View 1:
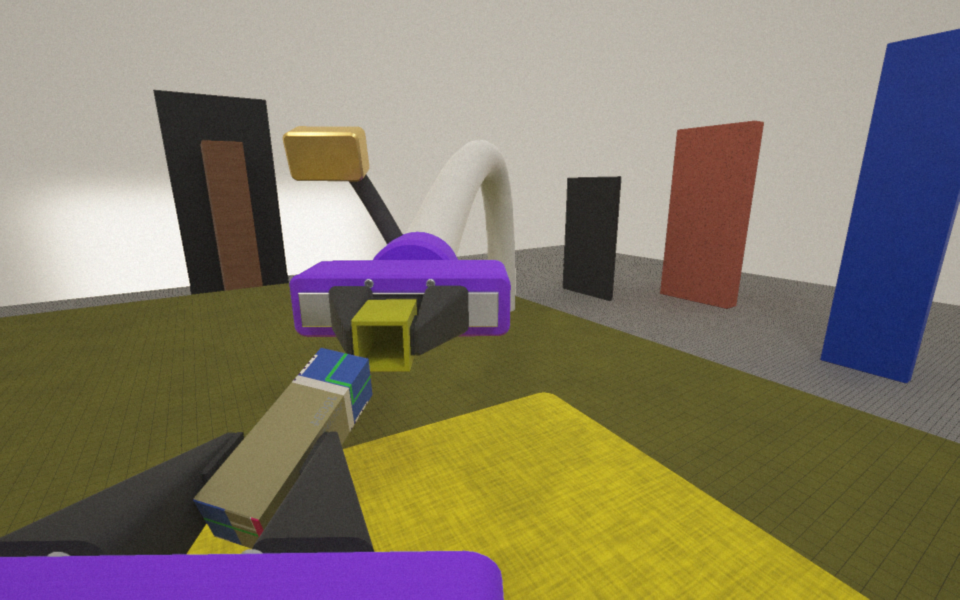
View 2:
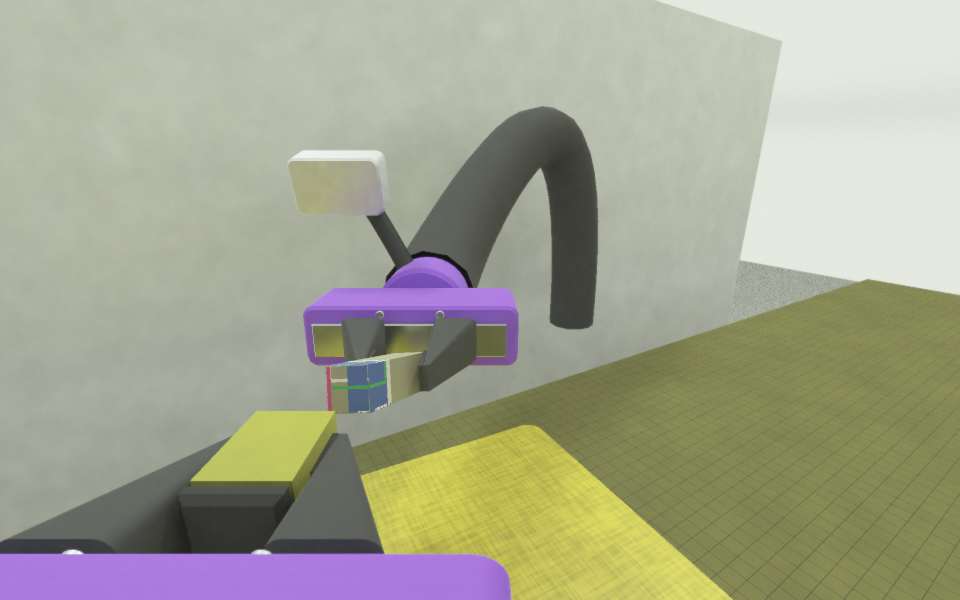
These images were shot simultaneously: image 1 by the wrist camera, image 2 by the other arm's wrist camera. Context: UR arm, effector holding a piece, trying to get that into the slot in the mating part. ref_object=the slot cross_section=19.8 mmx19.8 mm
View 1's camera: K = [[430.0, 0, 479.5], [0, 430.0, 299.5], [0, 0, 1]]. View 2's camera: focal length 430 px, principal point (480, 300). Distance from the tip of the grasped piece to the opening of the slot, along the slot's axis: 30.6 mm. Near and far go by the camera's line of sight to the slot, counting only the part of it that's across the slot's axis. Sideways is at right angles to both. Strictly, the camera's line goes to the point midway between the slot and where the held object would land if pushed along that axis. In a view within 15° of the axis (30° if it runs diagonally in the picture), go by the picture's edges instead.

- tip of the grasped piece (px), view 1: (347, 371)
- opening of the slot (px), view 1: (380, 346)
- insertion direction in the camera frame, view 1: [-0.02, -0.28, 0.96]
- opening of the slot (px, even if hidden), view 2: (301, 444)
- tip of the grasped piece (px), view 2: (347, 389)
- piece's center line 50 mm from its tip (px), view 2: (403, 372)
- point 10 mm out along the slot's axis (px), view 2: (312, 426)
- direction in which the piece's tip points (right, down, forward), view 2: [-0.26, -0.04, -0.97]
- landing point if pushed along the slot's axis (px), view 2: (318, 435)
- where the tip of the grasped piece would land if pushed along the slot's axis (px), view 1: (367, 340)
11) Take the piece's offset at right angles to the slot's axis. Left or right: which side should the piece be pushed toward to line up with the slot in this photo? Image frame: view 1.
right
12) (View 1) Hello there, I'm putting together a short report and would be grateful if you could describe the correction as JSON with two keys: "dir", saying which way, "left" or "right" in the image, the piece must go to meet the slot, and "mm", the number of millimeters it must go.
{"dir": "right", "mm": 6.5}
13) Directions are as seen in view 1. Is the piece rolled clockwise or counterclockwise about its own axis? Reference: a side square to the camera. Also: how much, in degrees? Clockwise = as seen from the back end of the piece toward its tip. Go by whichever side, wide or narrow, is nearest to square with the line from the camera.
counterclockwise, 30°
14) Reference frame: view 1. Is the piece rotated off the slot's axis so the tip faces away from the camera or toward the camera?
toward
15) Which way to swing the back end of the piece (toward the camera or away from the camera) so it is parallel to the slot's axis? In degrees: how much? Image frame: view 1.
toward, 23°
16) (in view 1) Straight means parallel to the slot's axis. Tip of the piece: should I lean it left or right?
Left.
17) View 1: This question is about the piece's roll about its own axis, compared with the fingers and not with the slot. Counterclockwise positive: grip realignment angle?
+4°
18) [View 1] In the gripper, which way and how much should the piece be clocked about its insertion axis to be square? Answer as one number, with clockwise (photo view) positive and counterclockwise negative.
-4°
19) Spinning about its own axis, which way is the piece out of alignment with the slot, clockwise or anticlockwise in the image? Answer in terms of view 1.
It's out clockwise.
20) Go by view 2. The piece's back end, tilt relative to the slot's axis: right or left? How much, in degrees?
right, 23°
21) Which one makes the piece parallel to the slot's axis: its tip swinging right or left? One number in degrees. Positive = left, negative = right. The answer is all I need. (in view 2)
-23
